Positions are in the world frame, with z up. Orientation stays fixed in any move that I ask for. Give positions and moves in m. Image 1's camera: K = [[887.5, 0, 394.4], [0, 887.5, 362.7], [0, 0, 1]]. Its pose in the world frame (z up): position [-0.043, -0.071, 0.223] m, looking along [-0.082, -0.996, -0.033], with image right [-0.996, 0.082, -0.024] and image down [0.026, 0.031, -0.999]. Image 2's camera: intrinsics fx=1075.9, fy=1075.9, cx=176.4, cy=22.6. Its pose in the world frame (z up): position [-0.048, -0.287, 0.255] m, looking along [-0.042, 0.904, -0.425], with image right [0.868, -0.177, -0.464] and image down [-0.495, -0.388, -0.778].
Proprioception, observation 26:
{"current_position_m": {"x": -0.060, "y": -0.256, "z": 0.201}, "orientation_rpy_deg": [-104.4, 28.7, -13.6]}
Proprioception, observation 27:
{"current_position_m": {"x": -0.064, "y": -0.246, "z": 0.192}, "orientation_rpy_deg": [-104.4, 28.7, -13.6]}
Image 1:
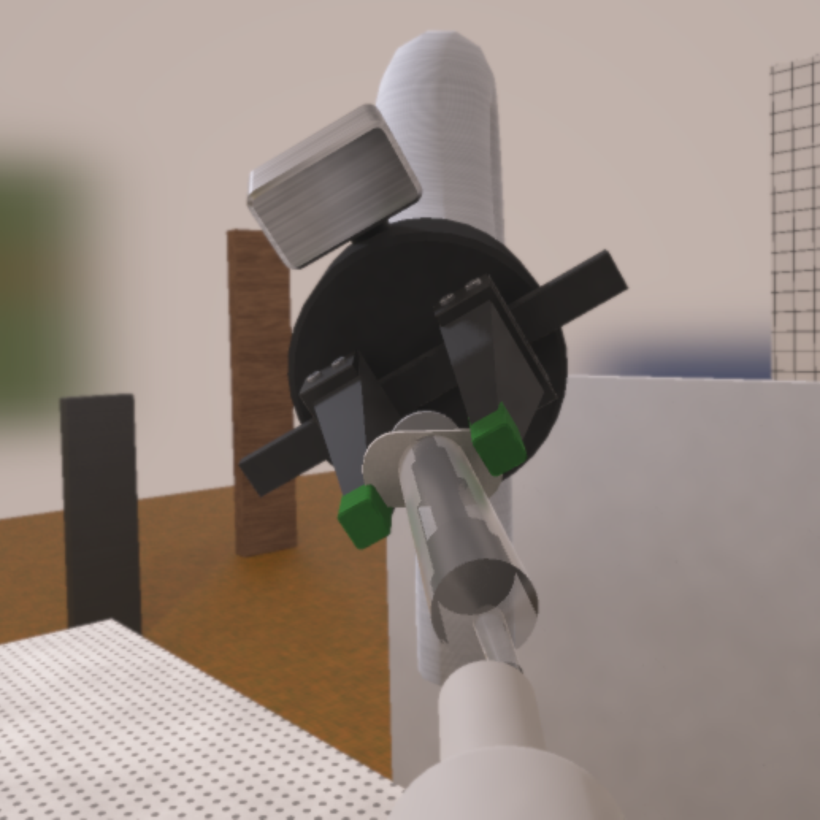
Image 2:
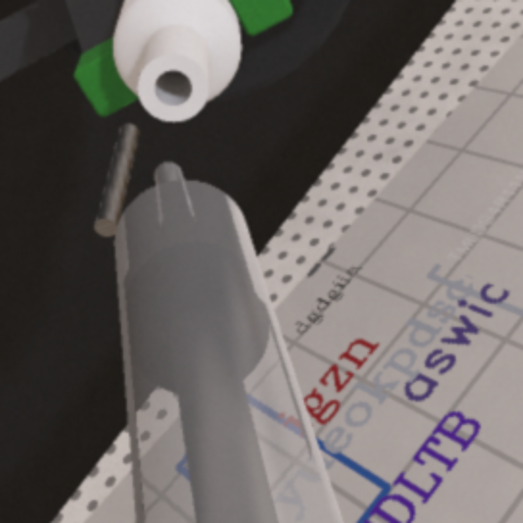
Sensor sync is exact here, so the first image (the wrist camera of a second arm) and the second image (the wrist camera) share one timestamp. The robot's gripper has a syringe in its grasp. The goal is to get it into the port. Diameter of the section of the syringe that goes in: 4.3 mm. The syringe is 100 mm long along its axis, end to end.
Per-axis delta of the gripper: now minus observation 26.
{"x": -0.004, "y": 0.010, "z": -0.009}
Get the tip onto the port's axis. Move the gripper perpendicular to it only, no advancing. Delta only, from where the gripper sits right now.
{"x": 0.004, "y": 0.001, "z": 0.006}
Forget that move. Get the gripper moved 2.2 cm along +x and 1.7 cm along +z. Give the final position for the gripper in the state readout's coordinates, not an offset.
{"x": -0.042, "y": -0.246, "z": 0.209}
